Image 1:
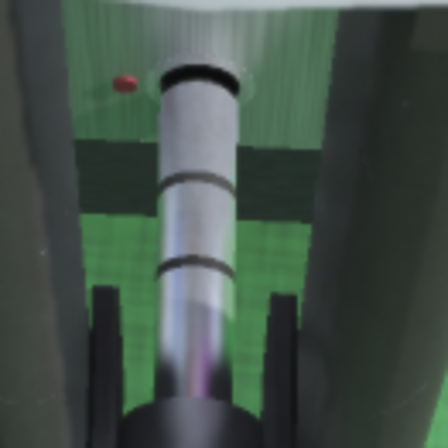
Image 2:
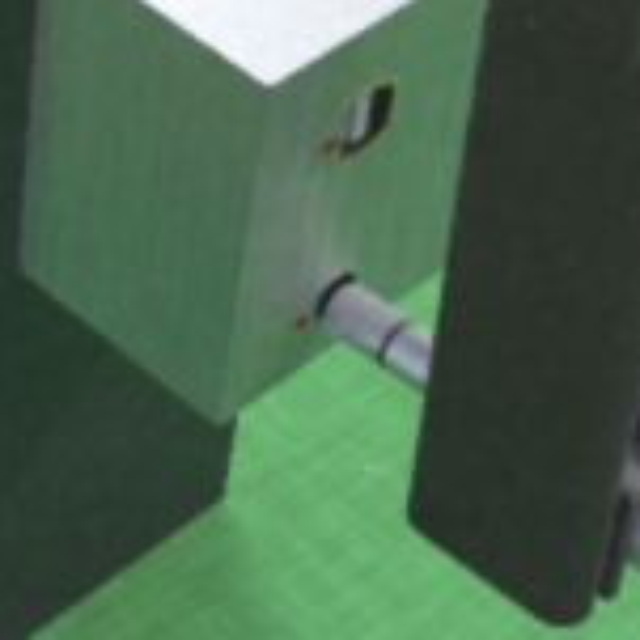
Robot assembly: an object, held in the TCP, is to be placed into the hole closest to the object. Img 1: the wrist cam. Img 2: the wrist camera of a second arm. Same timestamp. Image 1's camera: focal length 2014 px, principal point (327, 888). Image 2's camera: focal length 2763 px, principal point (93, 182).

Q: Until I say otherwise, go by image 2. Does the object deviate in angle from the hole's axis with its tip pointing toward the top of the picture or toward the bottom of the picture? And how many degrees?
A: Down, 2 degrees
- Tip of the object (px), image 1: (199, 95)
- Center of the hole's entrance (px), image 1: (199, 86)
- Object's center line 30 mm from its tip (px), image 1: (192, 429)
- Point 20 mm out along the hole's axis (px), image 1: (195, 313)
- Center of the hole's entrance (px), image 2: (335, 296)
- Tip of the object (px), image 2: (335, 303)
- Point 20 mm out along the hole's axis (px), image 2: (469, 394)
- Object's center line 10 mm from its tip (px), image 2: (402, 347)
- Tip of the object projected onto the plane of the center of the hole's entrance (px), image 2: (334, 301)
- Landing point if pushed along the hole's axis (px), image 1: (199, 91)

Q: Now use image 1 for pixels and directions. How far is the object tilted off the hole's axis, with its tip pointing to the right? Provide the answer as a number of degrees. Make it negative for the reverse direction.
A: 0
